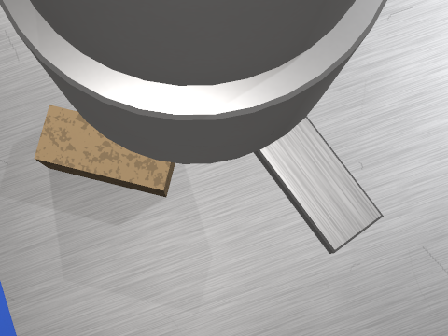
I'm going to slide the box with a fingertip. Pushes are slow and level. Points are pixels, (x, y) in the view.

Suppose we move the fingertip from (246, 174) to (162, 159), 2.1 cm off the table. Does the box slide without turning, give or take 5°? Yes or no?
Yes
